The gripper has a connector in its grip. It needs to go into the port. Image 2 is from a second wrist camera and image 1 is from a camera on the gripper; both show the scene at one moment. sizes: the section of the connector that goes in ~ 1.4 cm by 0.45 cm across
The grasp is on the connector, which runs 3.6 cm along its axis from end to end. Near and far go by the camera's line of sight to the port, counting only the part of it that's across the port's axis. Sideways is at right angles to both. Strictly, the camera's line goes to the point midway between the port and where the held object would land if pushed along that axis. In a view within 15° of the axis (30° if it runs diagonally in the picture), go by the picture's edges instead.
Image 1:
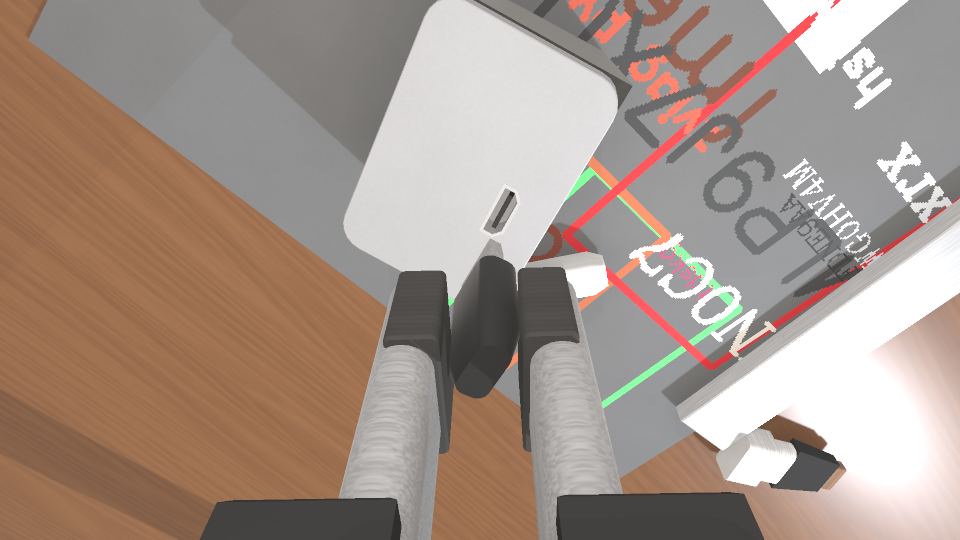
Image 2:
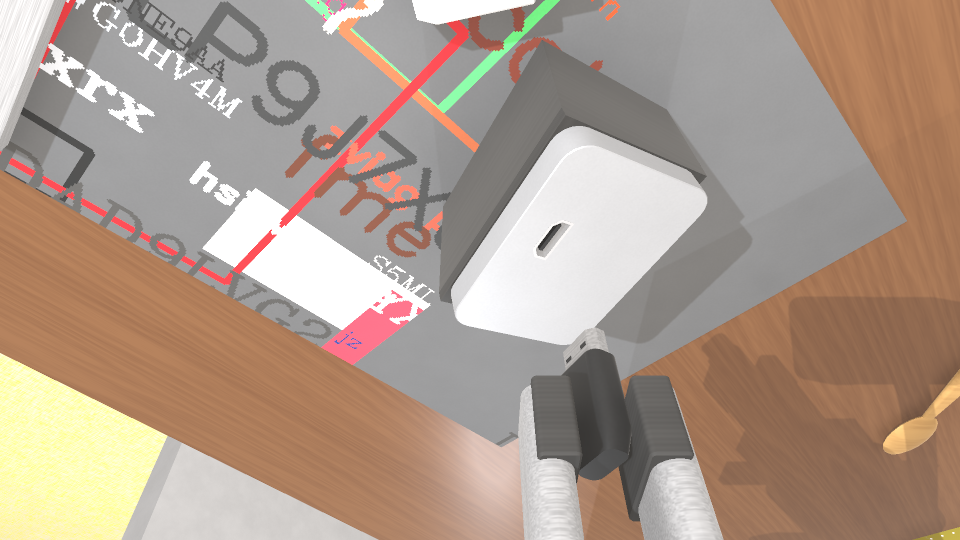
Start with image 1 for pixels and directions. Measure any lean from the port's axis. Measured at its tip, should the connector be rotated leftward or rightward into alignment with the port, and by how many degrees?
Rightward, 12°

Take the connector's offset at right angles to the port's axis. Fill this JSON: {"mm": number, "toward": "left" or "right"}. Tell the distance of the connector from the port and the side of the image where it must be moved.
{"mm": 2, "toward": "left"}

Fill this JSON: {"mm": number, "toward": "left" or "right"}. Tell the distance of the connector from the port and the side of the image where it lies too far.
{"mm": 2, "toward": "right"}

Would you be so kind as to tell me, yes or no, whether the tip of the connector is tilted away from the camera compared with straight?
No

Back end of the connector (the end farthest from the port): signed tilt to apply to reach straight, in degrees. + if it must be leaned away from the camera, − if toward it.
-2°

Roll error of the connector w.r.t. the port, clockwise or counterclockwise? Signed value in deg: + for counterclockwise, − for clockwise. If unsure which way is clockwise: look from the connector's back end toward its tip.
-2

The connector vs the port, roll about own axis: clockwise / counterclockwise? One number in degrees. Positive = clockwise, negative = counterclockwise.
2

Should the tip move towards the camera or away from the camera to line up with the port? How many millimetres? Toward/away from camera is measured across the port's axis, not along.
away, 2 mm

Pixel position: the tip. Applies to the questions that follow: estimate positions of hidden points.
[484, 266]

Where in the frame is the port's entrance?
[501, 213]

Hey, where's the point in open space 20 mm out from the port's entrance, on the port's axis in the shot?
[489, 238]

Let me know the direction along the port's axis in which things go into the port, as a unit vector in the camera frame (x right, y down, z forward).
[0.19, -0.42, 0.89]

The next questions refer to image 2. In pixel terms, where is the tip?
[580, 343]

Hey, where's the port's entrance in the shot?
[550, 239]

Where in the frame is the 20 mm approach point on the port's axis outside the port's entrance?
[569, 286]

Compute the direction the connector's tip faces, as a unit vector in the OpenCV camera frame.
[0.00, -0.63, 0.77]

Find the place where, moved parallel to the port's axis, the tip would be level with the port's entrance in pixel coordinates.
[543, 243]

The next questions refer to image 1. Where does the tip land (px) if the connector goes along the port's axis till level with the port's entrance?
[509, 209]

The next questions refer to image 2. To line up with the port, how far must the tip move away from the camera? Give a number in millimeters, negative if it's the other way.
0
